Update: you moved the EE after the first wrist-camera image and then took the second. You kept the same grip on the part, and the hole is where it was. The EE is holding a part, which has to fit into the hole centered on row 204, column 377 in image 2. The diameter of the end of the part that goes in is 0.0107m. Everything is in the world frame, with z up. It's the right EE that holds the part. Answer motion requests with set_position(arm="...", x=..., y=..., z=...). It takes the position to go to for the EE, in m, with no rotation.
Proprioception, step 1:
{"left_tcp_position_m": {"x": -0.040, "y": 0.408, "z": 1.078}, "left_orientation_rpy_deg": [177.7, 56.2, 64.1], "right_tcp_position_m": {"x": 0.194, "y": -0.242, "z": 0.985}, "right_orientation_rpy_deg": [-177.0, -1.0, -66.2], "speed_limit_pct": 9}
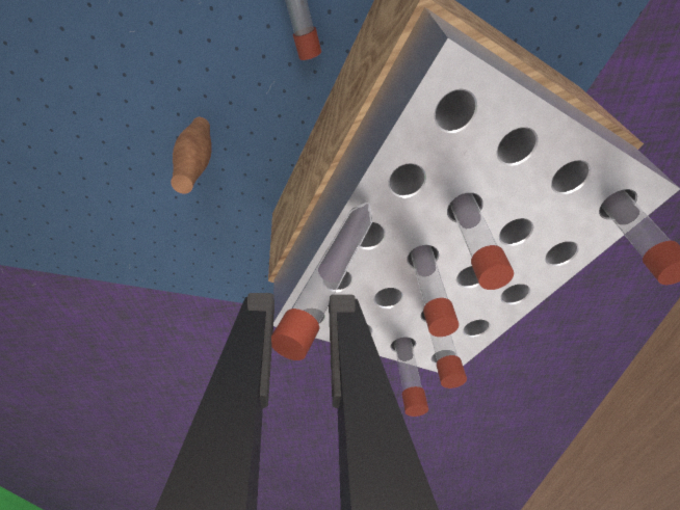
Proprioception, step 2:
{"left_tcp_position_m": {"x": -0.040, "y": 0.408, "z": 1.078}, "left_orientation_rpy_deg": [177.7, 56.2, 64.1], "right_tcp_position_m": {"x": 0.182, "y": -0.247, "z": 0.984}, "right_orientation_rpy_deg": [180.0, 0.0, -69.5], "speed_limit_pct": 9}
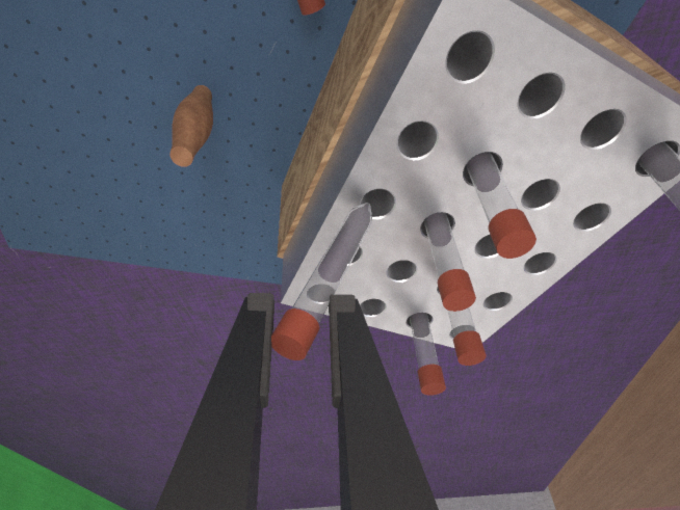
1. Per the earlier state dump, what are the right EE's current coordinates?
{"x": 0.182, "y": -0.247, "z": 0.984}
